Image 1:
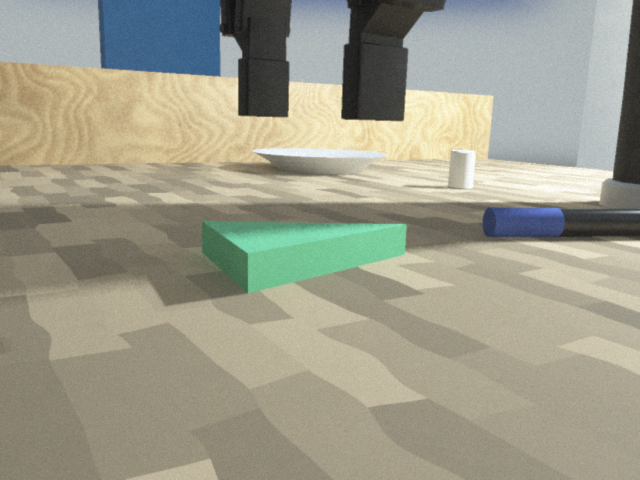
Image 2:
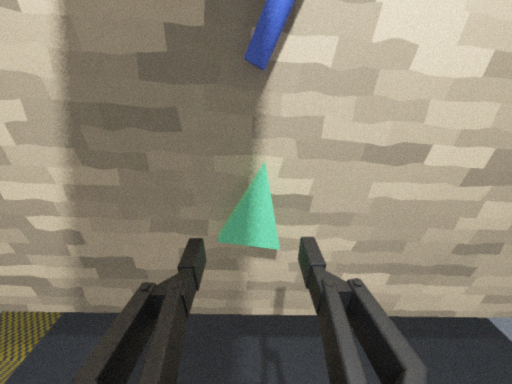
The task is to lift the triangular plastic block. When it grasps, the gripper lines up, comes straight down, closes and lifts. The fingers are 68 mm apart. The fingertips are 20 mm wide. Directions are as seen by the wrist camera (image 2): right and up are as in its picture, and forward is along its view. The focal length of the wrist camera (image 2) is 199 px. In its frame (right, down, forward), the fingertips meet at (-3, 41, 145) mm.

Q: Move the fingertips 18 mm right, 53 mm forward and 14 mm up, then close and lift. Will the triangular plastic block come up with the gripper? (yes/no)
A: no

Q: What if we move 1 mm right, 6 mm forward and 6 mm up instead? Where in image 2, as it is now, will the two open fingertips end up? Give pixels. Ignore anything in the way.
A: (208, 239) and (298, 238)

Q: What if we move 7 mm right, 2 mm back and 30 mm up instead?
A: (213, 209) and (308, 207)

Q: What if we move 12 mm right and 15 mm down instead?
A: (221, 270) and (314, 269)

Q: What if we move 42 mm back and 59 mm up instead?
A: (184, 158) and (316, 157)
